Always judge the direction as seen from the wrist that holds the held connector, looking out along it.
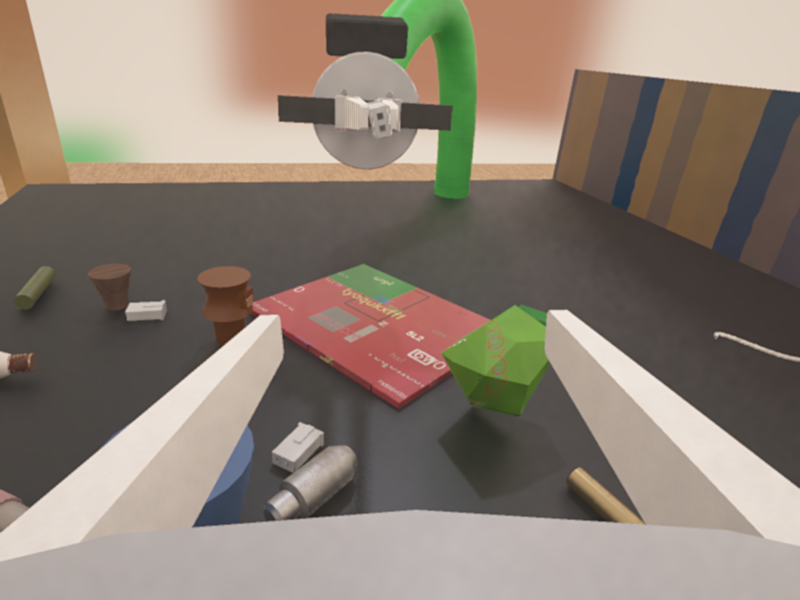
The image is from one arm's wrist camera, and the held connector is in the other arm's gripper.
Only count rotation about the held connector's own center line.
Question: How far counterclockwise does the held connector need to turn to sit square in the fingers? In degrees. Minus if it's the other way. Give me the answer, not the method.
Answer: +15
